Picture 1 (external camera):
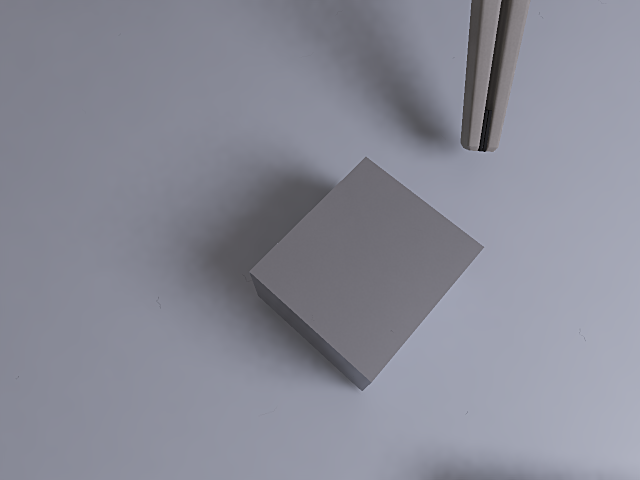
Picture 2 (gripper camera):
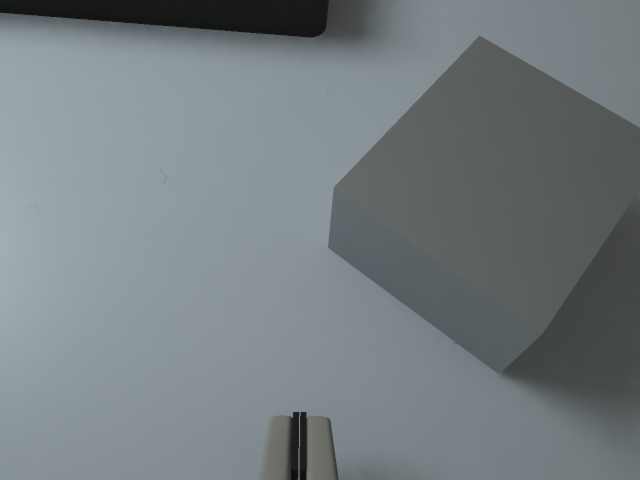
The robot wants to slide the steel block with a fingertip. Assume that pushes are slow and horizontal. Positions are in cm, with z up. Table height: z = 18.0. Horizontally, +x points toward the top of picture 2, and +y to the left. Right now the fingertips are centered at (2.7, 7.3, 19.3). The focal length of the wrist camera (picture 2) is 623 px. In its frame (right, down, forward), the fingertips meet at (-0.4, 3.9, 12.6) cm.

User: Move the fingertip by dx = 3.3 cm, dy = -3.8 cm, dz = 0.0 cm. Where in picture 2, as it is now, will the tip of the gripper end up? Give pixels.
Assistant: (468, 286)

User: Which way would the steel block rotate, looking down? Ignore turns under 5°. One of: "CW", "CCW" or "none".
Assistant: CCW
